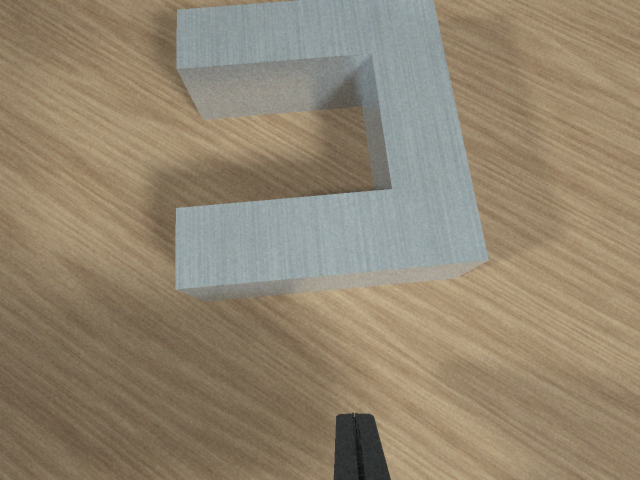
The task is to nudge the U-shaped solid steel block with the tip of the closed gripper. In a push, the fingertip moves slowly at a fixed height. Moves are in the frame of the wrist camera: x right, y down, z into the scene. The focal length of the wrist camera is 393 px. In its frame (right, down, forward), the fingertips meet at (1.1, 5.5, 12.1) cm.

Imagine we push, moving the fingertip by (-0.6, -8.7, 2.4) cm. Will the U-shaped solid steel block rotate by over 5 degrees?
No
